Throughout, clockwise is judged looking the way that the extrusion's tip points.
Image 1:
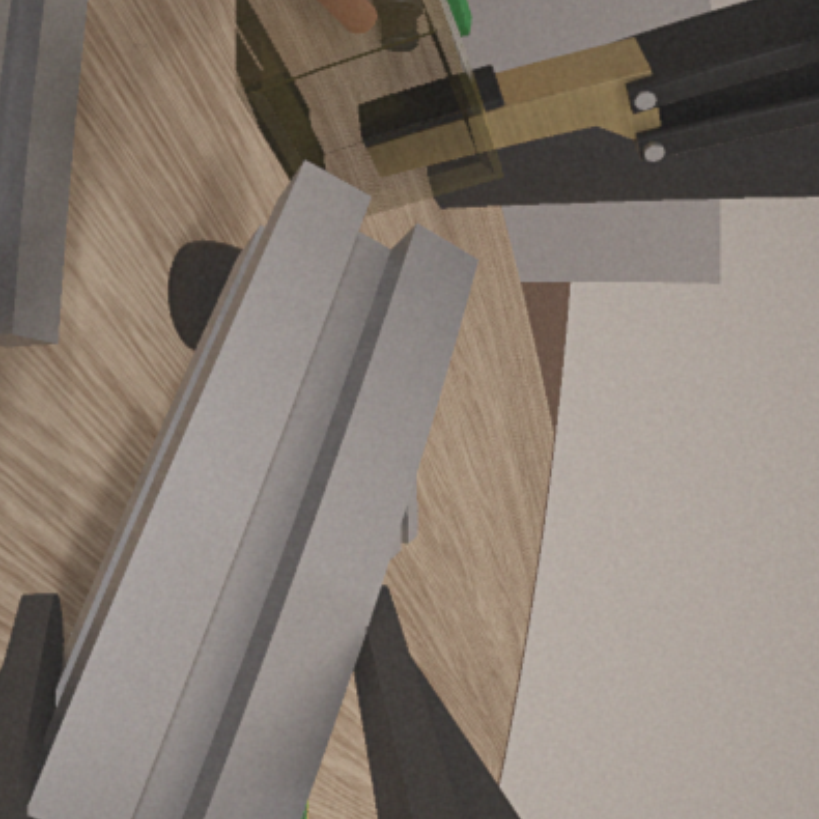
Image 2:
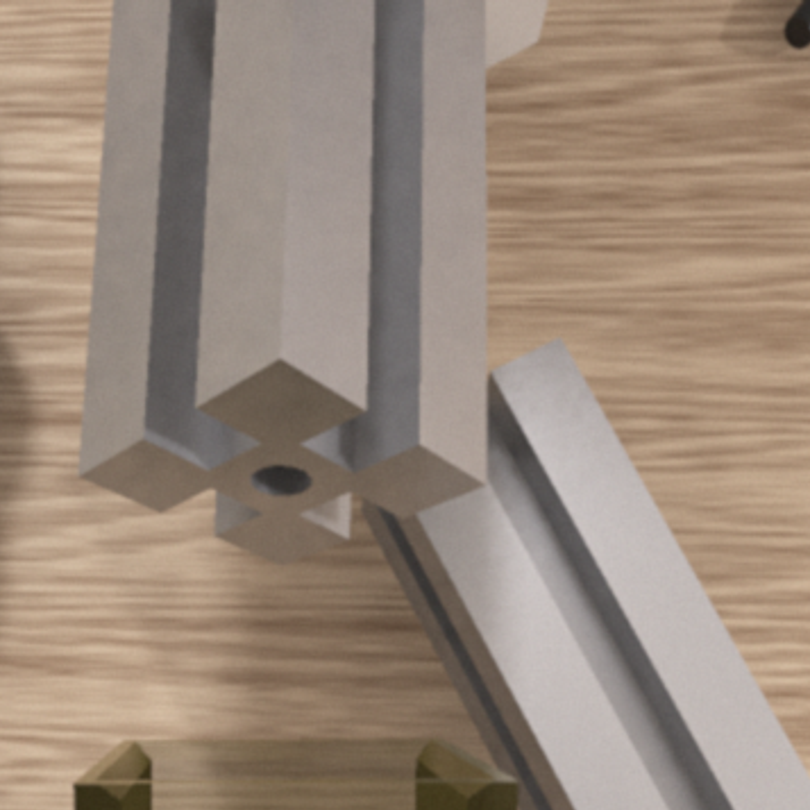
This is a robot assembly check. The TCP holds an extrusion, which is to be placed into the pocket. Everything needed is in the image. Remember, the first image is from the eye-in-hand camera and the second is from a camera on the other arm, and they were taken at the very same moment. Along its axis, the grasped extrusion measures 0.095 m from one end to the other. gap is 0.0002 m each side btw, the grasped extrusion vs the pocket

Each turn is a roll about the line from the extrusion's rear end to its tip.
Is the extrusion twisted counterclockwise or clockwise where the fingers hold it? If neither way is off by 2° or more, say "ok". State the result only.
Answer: Clockwise

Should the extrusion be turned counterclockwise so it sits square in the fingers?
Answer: Yes

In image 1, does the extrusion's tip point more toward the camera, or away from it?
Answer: Away
